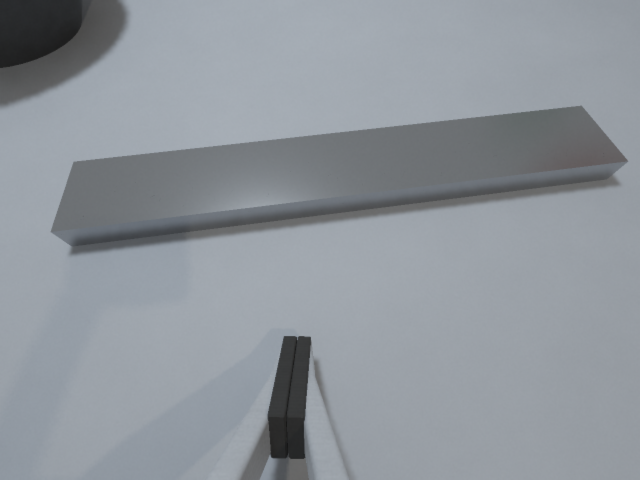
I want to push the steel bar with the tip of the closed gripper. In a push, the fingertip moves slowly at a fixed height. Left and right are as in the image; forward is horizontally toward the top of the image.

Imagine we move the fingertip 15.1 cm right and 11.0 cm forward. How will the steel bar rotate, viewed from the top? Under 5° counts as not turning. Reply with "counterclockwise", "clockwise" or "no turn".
counterclockwise

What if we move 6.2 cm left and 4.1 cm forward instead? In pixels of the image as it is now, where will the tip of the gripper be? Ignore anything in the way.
[158, 254]

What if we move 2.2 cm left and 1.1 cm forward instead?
[242, 323]

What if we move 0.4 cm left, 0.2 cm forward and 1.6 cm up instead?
[282, 340]

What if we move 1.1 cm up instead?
[295, 348]

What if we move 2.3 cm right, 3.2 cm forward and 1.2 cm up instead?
[359, 261]
